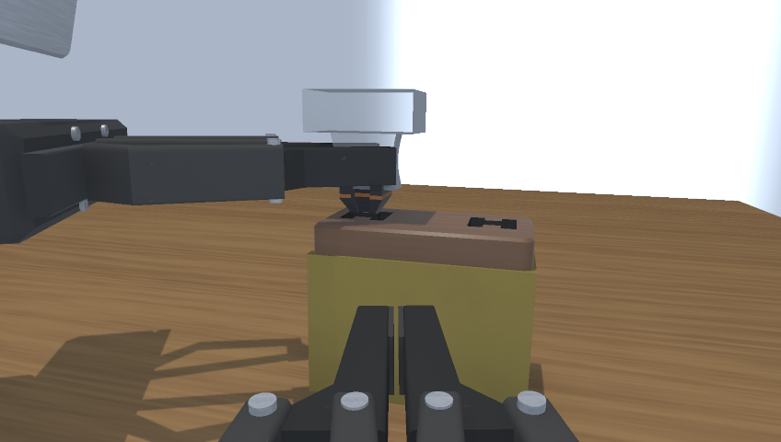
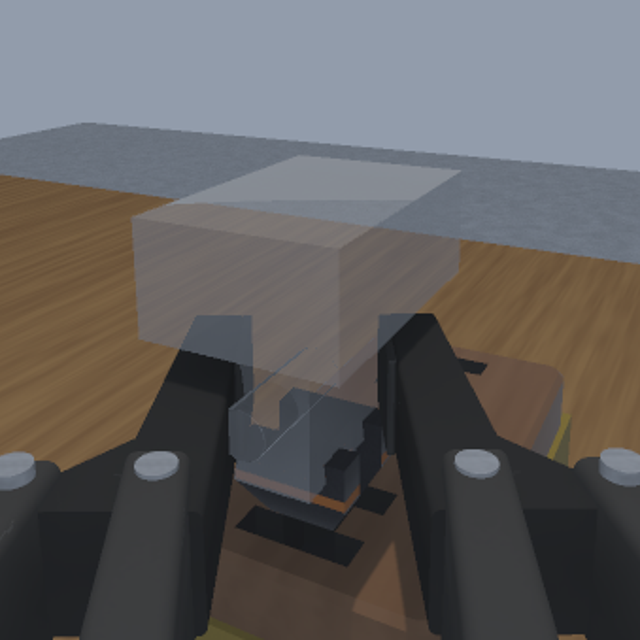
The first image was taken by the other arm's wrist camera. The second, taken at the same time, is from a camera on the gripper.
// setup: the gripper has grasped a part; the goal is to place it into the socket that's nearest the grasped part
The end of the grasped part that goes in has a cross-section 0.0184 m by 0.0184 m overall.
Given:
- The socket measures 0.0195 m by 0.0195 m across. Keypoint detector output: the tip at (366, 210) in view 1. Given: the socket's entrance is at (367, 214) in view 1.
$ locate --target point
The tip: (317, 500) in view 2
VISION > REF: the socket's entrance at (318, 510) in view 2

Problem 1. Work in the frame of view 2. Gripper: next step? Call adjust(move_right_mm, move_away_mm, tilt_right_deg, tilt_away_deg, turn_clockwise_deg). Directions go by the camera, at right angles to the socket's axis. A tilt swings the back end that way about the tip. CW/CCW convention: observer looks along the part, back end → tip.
adjust(0.1, 0.2, 0, 0, 0)
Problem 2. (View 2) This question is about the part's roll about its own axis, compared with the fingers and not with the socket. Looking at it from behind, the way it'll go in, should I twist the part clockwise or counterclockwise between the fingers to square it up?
counterclockwise
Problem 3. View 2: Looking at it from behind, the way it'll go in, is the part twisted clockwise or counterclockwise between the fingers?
clockwise
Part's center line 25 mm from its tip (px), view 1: (366, 153)
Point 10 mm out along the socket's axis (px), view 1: (367, 192)
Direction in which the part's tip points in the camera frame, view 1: [-0.01, 0.98, 0.20]
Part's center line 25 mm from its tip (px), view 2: (316, 356)
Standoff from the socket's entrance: 2 mm
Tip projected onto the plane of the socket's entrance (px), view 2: (317, 511)
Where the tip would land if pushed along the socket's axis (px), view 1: (366, 214)
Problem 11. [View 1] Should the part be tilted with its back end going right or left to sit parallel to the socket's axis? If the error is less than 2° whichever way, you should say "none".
none
